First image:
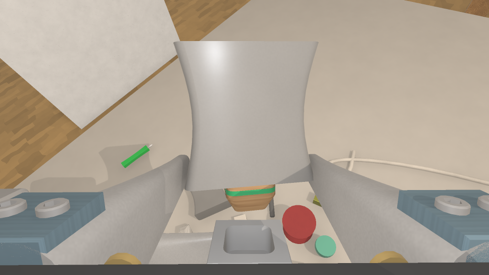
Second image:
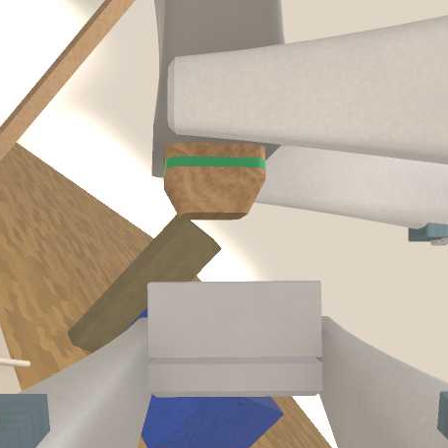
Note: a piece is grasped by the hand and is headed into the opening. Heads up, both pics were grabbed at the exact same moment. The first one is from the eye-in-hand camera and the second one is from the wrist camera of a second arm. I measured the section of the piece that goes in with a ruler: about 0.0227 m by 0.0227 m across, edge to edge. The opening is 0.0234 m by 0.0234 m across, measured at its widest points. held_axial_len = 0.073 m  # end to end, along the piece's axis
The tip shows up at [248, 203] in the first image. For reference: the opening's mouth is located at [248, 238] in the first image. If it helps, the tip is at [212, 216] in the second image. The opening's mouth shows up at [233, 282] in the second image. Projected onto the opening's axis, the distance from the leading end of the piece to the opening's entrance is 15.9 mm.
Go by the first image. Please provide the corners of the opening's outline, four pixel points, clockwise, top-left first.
[226, 225], [270, 225], [275, 253], [222, 254]
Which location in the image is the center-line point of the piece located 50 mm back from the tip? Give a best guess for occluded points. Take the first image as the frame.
[245, 100]
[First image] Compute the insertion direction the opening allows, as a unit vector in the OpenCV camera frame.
[0.01, 0.98, 0.19]
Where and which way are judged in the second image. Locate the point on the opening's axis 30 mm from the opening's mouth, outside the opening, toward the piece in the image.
[231, 157]
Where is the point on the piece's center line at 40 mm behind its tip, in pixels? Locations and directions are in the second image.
[210, 49]
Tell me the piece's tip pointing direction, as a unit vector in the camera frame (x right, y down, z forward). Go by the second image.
[0.01, 1.00, 0.01]
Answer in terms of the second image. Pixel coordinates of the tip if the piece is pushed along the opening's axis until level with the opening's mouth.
[213, 282]
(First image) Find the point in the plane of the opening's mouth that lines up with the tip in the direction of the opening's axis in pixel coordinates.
[248, 232]
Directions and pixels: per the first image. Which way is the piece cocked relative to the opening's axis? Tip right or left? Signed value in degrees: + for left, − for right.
-1
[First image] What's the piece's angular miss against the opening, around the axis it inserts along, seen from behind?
9 degrees counterclockwise
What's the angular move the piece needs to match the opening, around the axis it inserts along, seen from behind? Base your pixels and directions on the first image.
9 degrees clockwise
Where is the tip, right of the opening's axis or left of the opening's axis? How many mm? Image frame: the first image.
0 mm
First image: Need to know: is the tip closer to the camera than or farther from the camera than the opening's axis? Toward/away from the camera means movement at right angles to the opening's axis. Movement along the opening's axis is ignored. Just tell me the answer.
Farther
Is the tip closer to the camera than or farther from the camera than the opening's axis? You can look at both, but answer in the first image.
Farther
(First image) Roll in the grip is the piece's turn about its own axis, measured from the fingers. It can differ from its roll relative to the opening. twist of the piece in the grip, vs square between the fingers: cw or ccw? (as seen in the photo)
ccw
